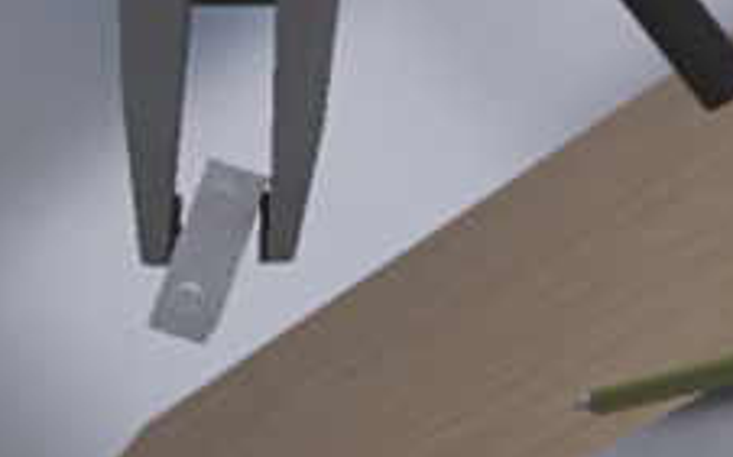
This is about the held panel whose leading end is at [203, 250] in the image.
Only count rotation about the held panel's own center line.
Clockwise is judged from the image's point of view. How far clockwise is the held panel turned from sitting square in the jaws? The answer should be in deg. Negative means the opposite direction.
18
